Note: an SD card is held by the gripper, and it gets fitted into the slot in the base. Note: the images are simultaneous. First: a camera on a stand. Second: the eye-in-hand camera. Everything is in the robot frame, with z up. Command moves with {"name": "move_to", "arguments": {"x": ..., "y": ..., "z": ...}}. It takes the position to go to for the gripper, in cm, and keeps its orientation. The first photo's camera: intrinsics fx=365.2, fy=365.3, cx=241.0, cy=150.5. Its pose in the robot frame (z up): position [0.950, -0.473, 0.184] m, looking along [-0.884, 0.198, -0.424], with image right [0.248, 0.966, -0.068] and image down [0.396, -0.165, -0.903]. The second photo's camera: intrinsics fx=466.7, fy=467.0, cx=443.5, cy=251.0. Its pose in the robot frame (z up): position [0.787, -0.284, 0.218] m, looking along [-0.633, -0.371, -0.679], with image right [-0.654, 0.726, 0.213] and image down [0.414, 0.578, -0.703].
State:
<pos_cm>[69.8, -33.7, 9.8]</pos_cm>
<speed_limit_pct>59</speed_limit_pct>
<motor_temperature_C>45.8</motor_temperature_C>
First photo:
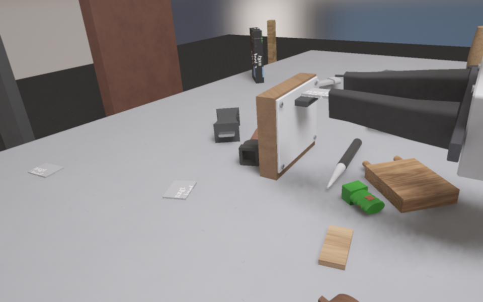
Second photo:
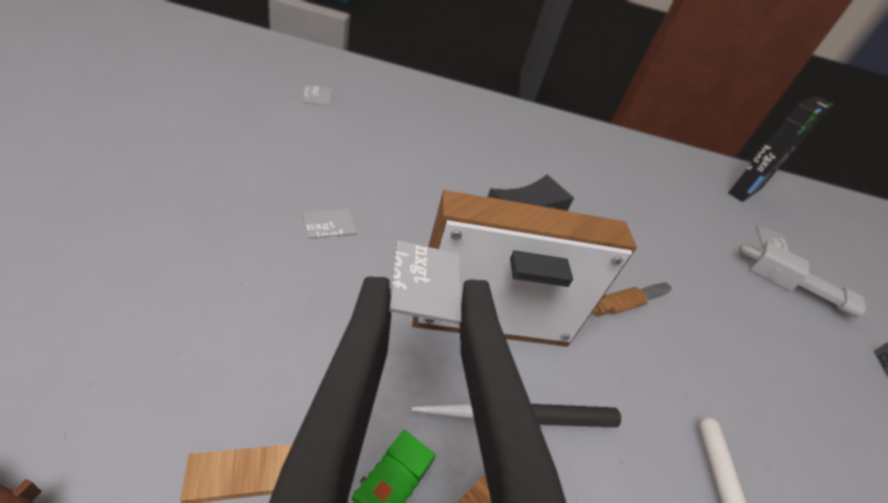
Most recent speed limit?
59%

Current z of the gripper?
9.8 cm
